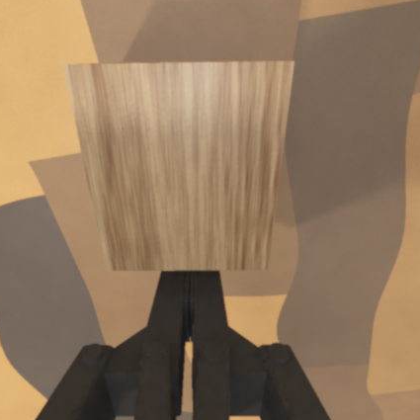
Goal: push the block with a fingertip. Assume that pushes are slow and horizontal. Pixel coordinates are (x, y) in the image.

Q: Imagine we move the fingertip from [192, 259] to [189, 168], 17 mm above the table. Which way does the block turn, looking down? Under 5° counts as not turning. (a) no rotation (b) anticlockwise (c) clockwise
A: a
